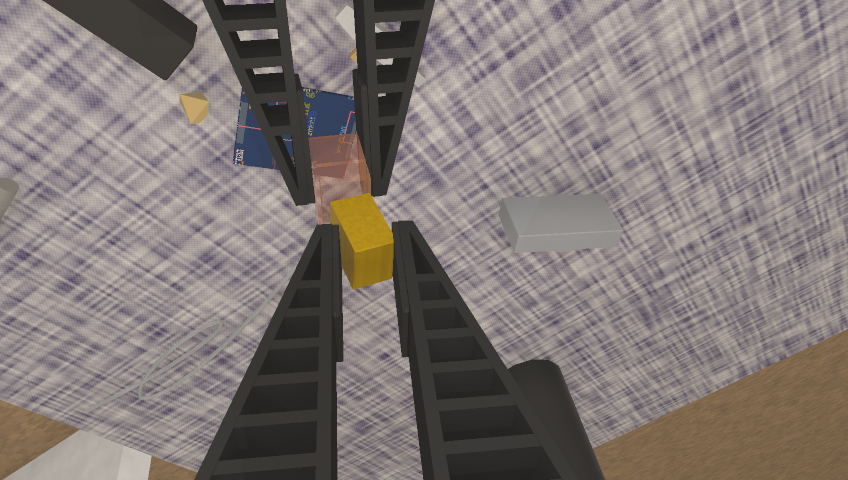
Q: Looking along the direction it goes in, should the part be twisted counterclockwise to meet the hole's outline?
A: Yes.
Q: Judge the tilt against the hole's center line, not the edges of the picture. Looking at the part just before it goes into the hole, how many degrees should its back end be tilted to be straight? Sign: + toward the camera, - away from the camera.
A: +7°
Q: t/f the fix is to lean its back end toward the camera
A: true
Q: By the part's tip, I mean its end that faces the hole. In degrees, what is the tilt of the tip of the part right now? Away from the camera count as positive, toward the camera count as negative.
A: -7°
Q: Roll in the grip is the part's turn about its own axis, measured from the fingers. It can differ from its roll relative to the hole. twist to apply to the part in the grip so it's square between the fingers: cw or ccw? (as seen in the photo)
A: ccw
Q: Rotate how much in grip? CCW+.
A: +4°
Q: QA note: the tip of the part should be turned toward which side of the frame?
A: Right
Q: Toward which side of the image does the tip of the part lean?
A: Left
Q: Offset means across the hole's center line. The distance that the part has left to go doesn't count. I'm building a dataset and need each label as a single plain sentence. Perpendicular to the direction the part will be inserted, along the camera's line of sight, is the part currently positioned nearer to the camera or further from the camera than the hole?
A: It is positioned further from the camera.
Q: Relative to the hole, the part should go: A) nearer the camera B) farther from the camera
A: A
